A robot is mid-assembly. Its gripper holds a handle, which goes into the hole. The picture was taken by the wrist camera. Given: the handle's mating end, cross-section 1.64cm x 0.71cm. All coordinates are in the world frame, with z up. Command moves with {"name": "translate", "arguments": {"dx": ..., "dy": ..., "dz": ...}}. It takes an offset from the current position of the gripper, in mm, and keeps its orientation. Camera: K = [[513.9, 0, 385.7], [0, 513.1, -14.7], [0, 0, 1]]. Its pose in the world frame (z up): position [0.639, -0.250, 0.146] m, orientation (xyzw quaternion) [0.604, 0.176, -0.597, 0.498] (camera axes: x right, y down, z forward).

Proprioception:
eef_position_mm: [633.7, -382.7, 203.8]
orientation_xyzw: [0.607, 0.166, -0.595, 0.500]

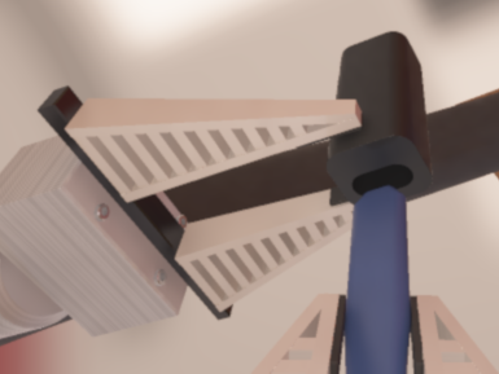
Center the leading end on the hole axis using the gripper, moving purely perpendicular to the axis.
{"name": "translate", "arguments": {"dx": 0.0, "dy": 0.0, "dz": -0.8}}
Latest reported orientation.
[0.607, 0.166, -0.595, 0.500]
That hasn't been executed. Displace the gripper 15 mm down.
{"name": "translate", "arguments": {"dx": 0.0, "dy": 0.0, "dz": -15.0}}
